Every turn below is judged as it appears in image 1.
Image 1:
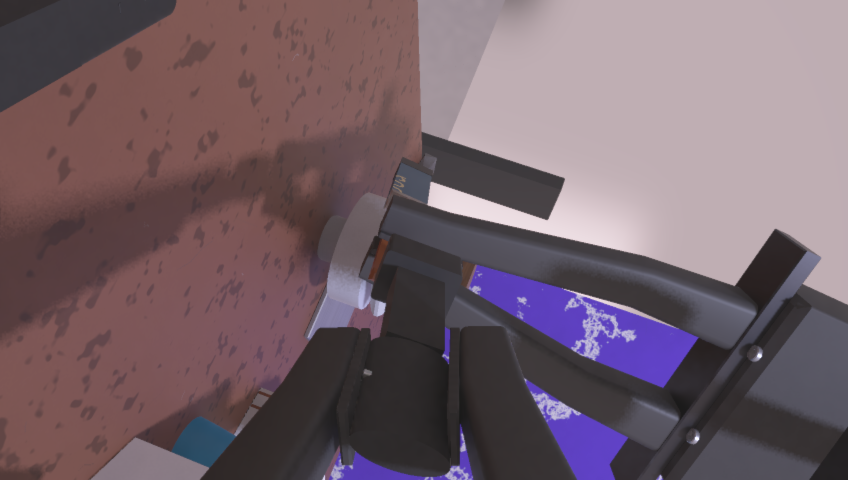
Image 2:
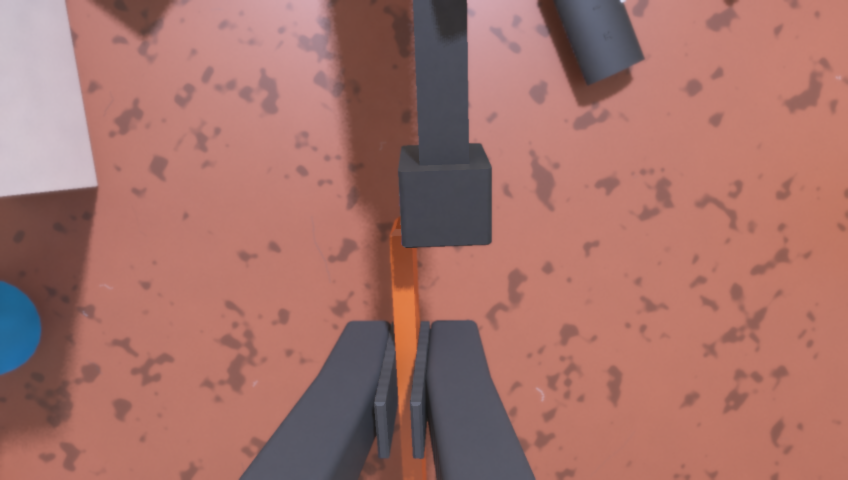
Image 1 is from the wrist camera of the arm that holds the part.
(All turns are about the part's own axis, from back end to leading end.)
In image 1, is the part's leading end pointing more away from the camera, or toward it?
Away
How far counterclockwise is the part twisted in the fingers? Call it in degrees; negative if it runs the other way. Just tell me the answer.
-23.0
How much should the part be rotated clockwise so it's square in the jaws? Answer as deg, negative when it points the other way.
-23.0
